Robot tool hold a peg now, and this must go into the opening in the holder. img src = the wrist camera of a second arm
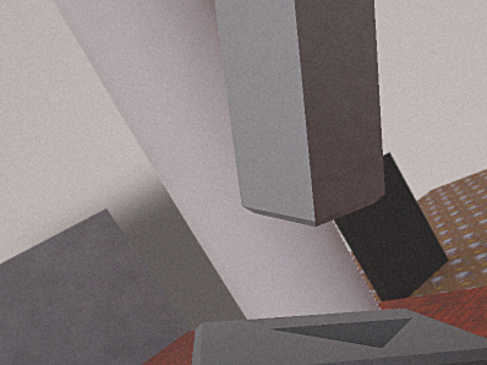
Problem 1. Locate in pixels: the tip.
[314, 213]
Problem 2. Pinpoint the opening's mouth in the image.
[354, 330]
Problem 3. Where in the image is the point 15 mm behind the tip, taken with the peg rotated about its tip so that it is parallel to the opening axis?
[311, 115]
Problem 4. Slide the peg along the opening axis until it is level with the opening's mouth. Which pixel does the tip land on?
[319, 327]
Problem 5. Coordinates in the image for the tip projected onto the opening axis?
[350, 211]
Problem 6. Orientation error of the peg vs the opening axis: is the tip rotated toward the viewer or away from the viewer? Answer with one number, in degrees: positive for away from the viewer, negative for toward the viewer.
11
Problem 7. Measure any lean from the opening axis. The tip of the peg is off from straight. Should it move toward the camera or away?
toward
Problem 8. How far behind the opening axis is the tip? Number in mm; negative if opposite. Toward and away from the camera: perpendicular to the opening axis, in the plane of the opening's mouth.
3.5
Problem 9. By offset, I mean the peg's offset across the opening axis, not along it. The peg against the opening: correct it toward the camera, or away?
toward the camera
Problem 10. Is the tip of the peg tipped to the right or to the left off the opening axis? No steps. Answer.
Right
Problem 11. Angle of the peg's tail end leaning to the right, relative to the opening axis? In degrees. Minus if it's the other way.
-3
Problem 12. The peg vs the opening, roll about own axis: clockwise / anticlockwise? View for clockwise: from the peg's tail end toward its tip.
Clockwise
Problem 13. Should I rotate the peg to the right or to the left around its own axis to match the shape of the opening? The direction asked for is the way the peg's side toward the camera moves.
Right
